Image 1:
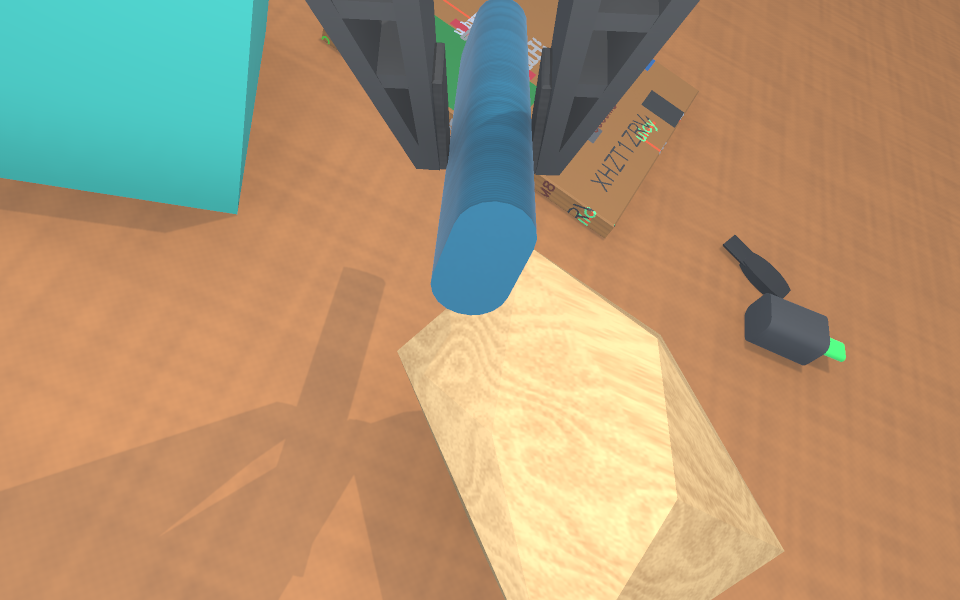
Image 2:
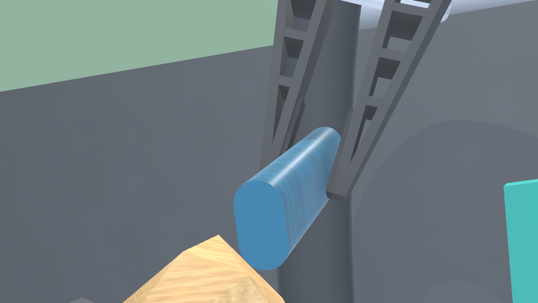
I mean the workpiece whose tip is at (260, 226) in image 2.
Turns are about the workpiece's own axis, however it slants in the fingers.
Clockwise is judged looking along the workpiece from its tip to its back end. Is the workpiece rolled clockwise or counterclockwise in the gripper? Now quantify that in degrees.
Counterclockwise, 19°

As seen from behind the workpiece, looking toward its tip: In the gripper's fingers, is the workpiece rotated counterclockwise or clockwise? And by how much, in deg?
Clockwise, 19°

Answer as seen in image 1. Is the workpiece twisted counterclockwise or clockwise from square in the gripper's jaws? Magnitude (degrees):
Clockwise, 19°
